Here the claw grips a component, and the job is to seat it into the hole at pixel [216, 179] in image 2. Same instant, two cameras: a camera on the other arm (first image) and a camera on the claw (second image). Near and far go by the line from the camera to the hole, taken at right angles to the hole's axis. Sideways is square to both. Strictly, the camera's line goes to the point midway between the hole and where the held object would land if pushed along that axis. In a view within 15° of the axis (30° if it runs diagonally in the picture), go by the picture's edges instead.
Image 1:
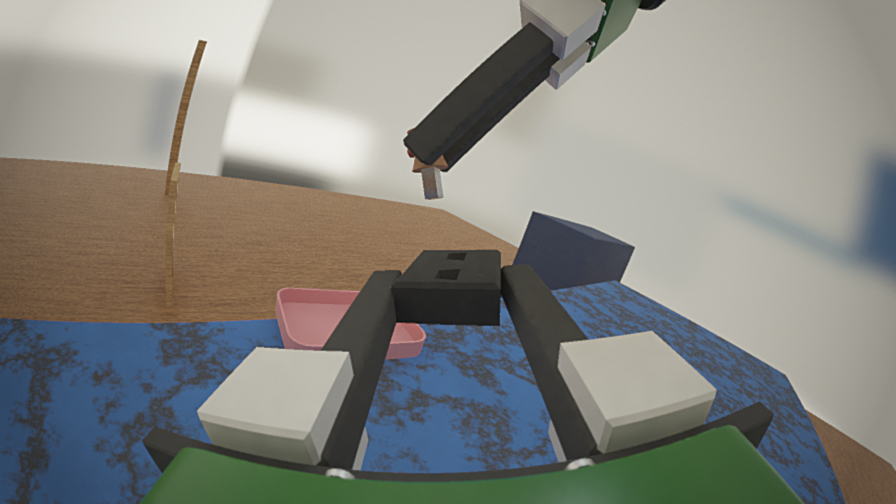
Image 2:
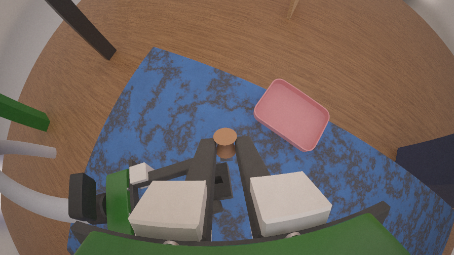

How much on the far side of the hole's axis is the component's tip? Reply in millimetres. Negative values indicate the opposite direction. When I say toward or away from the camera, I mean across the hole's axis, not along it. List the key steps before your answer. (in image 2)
Image 2: tip at (226, 158), hole at (216, 179)
Image 1: tip at (434, 198), hole at (456, 256)
Let g be the gap along the axis, d the offset away from image 2's camera, and s the offset to the right in image 2
s ≈ 20.3 mm
In image 2 it looks 10.1 mm out along the axis: 0.35 g + 0.93 d - 0.15 s = 10.1
In image 1 it looks 28.7 mm out along the axis: 0.96 g - 0.07 d + 0.26 s = 28.7
Solving: g = 24.7 mm, d = 4.8 mm
Final answer: 4.8
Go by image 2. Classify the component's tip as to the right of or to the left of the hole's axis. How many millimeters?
Right, 20.3 mm
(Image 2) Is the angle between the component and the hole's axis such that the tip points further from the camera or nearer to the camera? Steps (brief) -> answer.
Tip at (226, 158)
30 mm back along its center line: (225, 139)
If it were straight, that would be at (220, 144)
The difference has a component of 1.6 px further from the camera
At about 1.05 px/mm, that's 1.6 / 1.05 = 1.5 mm
Its back end leans asin(1.5 / 30) = 3° that way, so its tip points nearer to the camera
Final answer: Nearer
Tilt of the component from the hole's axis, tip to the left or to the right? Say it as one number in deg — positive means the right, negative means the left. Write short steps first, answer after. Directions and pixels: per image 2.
Tip at (226, 158)
30 mm back along its center line: (225, 139)
If it were straight, that would be at (220, 144)
The difference has a component of 6.8 px to the right
At about 1.2 px/mm, that's 6.8 / 1.2 = 5.7 mm
Its back end leans asin(5.7 / 30) = 11° that way, so its tip points to the left
Final answer: -11
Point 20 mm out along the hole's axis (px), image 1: (454, 212)
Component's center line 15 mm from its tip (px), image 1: (429, 168)
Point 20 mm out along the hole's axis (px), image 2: (212, 174)
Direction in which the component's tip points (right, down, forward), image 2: [0.03, 0.67, 0.74]
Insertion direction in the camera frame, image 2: [0.16, 0.55, 0.82]
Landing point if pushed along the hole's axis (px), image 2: (230, 166)
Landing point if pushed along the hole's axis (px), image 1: (436, 247)
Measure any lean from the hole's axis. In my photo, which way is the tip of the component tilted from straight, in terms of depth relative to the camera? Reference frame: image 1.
Toward the camera
